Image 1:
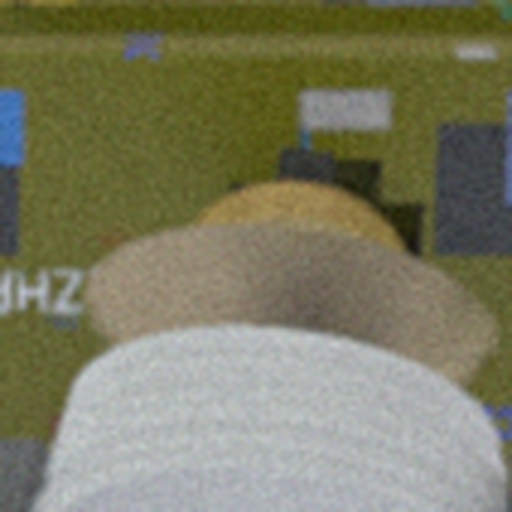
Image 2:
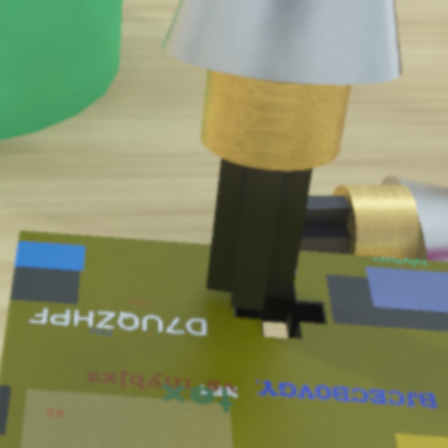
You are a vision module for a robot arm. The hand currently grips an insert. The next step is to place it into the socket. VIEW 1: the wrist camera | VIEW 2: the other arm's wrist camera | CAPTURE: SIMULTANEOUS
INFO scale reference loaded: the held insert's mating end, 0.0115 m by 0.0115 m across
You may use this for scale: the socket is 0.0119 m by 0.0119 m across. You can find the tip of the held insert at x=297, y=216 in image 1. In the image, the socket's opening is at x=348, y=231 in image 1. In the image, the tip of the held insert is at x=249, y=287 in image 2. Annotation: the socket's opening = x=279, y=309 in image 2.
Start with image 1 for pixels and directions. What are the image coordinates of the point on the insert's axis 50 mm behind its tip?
x=287, y=398

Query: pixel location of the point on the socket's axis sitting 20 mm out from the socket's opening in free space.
x=355, y=308

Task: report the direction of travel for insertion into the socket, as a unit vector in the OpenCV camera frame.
[0.00, -0.25, 0.97]

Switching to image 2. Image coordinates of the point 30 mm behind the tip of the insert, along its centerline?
x=278, y=76

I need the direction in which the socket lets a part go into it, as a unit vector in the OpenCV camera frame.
[-0.06, 0.75, 0.65]

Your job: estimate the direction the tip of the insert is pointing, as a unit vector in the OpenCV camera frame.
[-0.04, 0.79, 0.61]

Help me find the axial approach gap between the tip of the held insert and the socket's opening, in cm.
0.20 cm

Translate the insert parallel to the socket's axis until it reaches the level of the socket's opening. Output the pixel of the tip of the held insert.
x=247, y=299

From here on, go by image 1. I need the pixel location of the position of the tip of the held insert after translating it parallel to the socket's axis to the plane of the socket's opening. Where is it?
x=297, y=210

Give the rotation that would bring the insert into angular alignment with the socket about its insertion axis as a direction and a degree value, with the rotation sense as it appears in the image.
anticlockwise 8 deg

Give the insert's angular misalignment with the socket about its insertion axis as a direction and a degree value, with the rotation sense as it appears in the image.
clockwise 8 deg

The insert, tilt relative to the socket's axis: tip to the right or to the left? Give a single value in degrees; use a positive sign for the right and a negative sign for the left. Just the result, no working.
+1

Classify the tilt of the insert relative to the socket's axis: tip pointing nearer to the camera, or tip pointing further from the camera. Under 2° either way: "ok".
further

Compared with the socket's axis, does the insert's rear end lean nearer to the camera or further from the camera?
nearer

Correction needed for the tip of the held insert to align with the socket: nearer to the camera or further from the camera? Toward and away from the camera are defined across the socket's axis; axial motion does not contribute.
further

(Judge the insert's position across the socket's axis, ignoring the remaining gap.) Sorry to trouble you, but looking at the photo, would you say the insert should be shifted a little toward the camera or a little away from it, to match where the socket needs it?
away
